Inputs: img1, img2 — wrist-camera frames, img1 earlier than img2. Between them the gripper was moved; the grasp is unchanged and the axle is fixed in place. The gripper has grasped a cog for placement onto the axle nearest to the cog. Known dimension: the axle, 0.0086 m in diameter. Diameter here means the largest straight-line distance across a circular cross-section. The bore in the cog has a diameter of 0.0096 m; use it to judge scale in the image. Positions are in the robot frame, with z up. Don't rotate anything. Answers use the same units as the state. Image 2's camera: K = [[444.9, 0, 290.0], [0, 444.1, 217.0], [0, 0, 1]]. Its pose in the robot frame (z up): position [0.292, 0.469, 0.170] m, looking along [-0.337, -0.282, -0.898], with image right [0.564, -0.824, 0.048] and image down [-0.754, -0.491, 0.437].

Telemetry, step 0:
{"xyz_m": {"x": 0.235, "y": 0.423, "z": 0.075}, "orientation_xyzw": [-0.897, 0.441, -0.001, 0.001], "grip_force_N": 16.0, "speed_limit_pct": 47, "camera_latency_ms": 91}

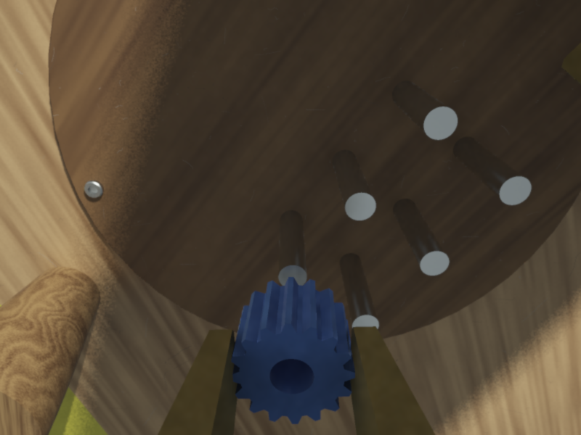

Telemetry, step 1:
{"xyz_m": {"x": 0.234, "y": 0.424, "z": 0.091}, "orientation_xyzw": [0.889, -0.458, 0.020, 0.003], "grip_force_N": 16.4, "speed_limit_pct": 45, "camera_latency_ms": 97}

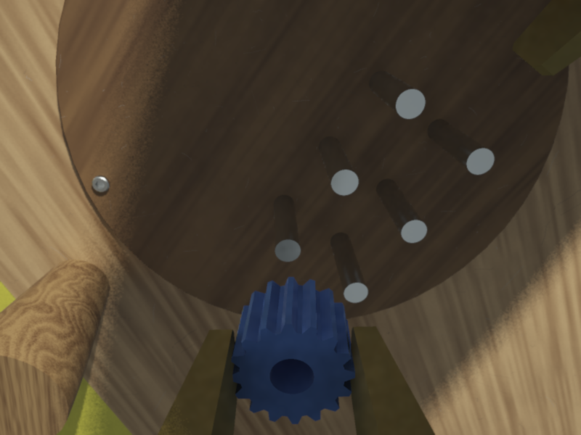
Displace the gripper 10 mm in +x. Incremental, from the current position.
{"x": 0.010, "y": 0.000, "z": 0.000}
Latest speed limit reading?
45%
